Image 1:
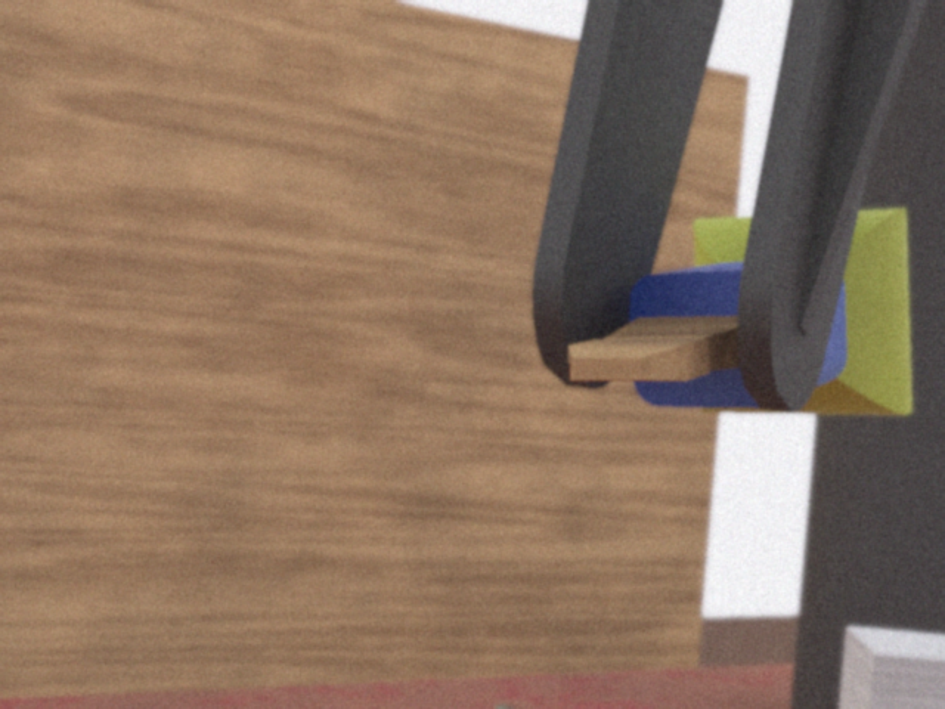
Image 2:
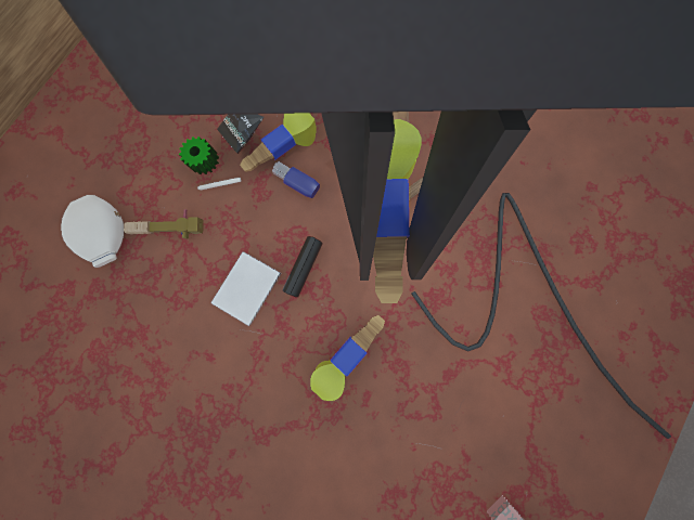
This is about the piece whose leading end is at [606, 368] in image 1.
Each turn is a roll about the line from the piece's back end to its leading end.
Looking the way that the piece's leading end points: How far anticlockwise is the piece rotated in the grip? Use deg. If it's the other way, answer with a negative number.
-6
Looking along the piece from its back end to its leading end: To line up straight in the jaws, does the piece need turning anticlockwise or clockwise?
anticlockwise
